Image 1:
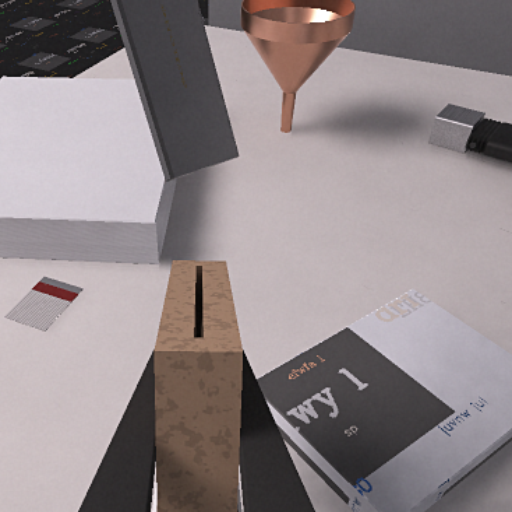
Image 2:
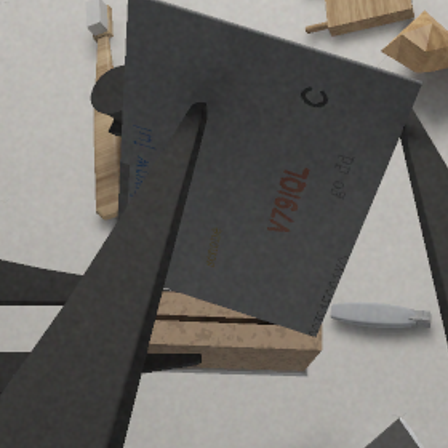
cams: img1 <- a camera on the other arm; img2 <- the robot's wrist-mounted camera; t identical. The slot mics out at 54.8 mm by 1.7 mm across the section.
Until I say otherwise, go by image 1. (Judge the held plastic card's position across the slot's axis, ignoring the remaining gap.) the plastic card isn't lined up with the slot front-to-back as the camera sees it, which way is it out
back, away from the camera
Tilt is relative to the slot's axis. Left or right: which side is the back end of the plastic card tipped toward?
Left
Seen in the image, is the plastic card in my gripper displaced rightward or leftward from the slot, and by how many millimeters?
Rightward, 2 mm
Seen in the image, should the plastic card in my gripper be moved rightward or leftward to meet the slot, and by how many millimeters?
Leftward, 2 mm
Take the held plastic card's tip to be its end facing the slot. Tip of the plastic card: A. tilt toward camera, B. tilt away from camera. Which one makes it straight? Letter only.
B
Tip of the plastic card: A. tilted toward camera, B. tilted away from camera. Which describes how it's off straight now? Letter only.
A
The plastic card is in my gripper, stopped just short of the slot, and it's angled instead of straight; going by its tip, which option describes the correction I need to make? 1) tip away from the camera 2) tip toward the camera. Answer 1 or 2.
1
